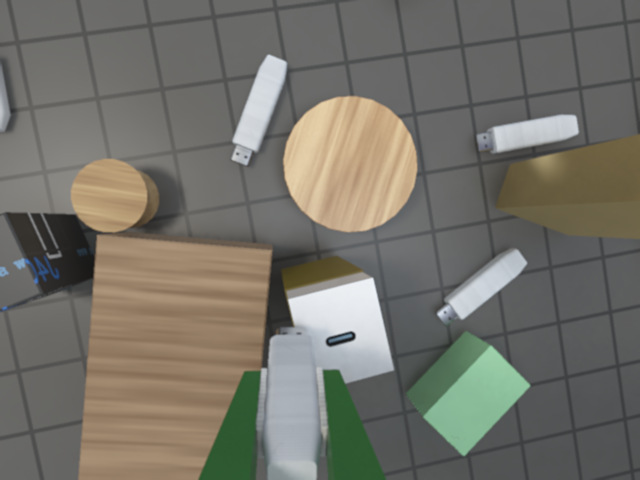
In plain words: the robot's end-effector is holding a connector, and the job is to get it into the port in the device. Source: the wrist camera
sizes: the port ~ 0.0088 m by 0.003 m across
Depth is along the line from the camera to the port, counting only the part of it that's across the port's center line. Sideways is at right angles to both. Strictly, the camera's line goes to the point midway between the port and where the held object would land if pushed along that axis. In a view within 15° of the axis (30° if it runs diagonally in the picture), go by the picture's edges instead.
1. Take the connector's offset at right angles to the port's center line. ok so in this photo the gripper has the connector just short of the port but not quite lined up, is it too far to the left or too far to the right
too far to the left

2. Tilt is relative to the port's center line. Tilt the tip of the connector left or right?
Left

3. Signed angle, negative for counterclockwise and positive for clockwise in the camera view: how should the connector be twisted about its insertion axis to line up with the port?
-13.1°

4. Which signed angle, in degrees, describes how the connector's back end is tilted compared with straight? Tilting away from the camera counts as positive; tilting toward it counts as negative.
+17.6°

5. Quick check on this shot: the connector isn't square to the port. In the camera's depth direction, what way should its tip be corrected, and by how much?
Away from the camera, 17.6°

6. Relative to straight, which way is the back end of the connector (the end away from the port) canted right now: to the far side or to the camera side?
Far side

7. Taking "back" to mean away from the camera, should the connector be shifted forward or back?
back

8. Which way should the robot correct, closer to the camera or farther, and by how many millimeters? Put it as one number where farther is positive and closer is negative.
+7.8 mm
